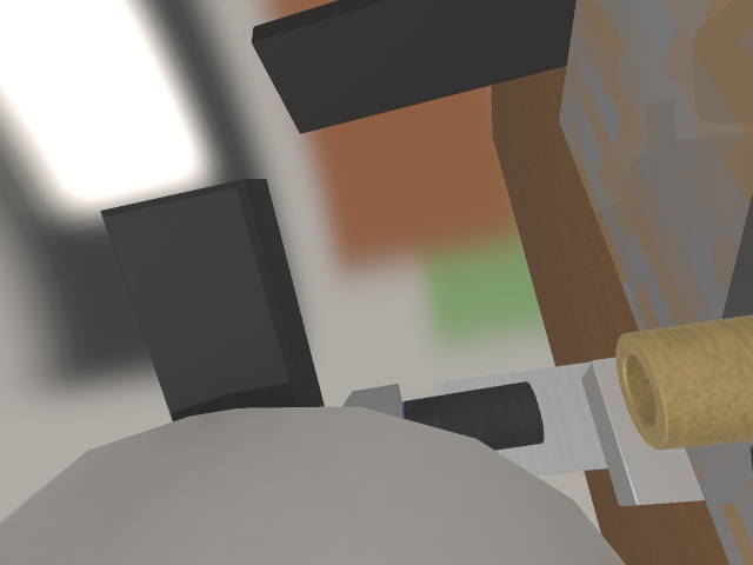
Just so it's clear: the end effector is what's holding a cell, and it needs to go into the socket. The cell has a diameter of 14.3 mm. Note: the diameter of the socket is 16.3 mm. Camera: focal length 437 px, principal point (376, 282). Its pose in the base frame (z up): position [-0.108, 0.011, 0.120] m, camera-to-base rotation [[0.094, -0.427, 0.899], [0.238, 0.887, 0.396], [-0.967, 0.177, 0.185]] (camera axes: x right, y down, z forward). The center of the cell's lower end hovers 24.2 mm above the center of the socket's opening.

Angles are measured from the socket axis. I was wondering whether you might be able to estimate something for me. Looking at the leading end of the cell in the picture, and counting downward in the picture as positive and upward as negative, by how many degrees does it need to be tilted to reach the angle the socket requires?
+2°

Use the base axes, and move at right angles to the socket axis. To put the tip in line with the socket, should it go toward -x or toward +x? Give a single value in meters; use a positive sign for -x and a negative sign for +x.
-0.0038

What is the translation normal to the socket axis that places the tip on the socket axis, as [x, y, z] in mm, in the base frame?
[3.8, 0.6, 0.0]

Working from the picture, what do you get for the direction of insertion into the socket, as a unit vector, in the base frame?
[0.00, 0.00, -1.00]

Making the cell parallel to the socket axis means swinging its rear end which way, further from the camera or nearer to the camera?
Further

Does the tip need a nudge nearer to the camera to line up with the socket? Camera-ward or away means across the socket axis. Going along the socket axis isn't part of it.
No

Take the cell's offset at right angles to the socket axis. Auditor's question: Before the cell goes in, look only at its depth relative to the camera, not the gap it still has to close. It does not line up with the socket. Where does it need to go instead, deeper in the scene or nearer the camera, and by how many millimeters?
Deeper in the scene, 3.2 mm

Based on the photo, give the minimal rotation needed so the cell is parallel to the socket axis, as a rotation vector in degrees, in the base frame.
[-2, 5, 0]
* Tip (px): (535, 411)
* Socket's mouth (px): (637, 389)
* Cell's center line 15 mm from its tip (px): (471, 421)
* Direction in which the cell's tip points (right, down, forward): [0.98, -0.19, -0.10]
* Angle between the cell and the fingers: 90°
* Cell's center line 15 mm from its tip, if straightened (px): (471, 419)
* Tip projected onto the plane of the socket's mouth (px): (645, 398)
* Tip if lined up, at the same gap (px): (531, 402)
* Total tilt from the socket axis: 5°
